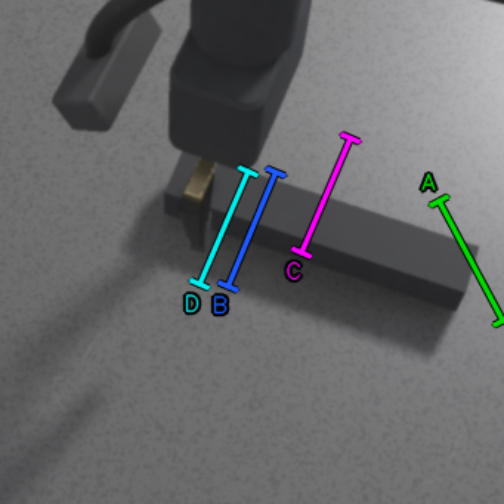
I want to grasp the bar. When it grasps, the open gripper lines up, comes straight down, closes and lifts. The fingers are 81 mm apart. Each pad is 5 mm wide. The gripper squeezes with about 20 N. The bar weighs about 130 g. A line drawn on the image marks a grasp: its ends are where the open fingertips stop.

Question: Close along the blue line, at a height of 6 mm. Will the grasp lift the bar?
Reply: Yes.
